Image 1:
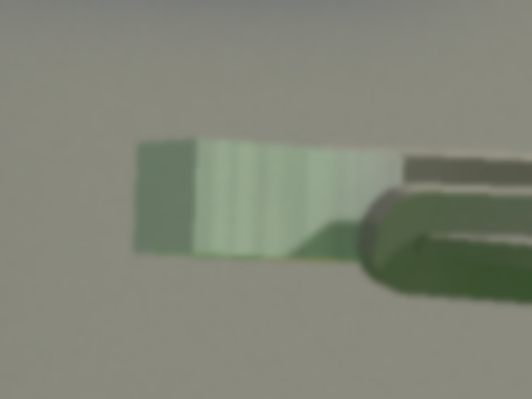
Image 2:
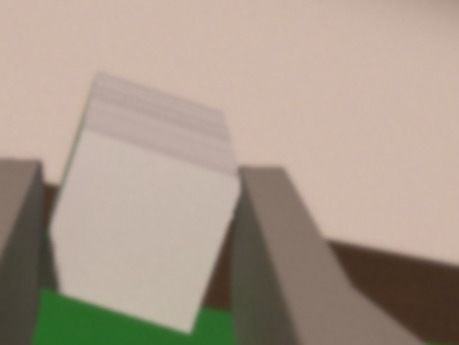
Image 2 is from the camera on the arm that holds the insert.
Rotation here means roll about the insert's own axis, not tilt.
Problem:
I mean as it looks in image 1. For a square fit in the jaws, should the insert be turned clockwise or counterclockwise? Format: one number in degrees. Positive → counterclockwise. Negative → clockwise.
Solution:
-16

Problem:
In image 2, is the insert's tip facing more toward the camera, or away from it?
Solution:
Away
